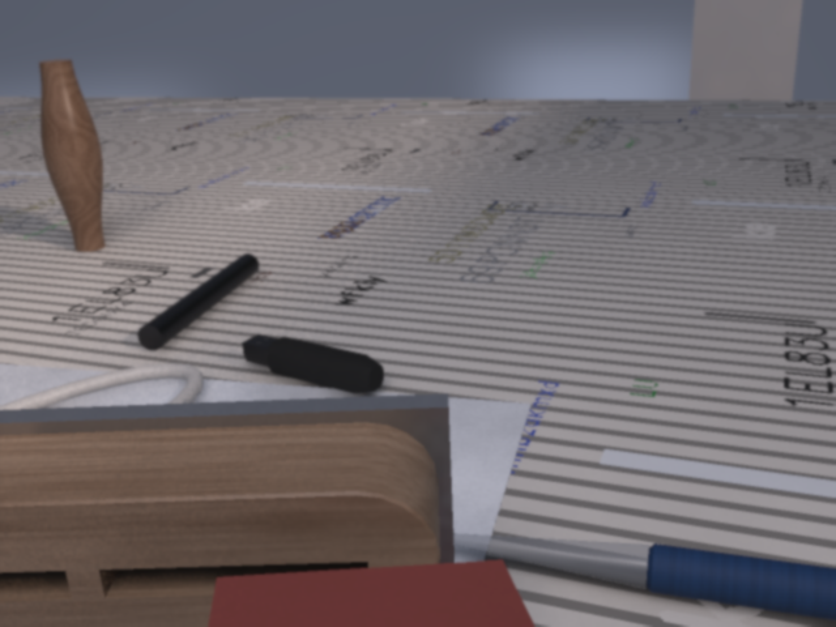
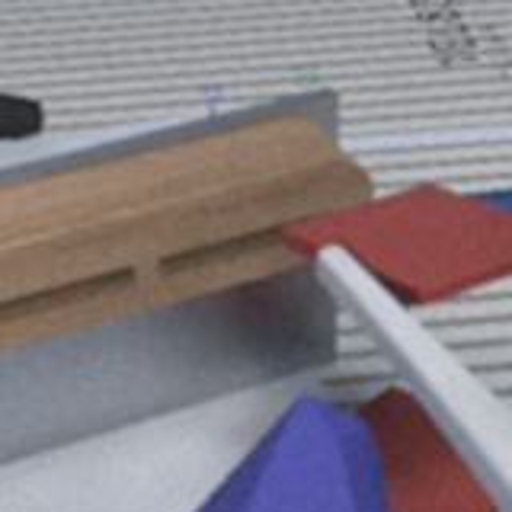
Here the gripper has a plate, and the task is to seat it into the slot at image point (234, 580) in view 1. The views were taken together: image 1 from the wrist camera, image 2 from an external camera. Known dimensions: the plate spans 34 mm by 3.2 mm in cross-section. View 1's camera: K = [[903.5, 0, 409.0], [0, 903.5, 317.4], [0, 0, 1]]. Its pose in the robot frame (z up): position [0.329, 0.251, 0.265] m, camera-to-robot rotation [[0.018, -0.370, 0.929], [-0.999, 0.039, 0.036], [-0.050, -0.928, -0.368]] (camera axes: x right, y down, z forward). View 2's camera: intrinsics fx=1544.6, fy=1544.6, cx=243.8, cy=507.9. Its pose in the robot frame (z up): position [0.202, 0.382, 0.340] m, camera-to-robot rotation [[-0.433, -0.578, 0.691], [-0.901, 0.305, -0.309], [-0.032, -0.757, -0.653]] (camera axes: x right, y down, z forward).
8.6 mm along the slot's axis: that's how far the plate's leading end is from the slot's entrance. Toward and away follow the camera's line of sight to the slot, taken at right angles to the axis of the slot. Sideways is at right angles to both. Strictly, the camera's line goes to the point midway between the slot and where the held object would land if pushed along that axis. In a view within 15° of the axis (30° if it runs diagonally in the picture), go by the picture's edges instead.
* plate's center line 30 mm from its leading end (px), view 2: (463, 256)
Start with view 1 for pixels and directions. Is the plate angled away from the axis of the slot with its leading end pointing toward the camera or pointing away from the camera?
away
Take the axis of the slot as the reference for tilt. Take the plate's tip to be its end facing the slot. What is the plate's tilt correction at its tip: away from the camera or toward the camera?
The tip needs 12° toward the camera.
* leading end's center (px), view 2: (355, 212)
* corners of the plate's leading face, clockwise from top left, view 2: (277, 227), (428, 181), (428, 198), (278, 244)
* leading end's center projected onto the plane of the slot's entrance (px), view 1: (366, 537)
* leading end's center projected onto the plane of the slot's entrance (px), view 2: (332, 191)
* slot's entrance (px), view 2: (247, 244)
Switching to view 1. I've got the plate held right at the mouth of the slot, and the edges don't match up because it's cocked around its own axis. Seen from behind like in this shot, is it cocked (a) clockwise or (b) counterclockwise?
a
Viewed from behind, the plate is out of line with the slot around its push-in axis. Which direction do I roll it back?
Counterclockwise
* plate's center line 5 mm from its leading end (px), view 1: (365, 600)
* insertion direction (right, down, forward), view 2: [-0.43, -0.58, 0.69]
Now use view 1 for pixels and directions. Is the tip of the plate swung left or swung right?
It's swung left.
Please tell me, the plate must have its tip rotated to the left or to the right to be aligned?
To the right.
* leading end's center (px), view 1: (362, 580)
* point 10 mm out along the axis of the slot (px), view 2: (271, 270)
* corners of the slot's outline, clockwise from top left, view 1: (98, 569), (368, 561), (370, 590), (104, 598)
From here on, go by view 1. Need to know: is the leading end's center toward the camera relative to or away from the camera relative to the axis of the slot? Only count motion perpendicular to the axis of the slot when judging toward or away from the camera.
toward
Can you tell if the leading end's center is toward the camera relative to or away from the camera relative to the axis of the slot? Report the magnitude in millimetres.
toward, 10.6 mm
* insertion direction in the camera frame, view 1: [0.02, -0.37, 0.93]
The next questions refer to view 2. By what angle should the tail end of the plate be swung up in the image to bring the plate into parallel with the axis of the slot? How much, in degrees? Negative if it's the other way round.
-13
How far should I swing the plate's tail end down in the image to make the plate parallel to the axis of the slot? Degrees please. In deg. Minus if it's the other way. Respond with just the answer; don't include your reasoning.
13
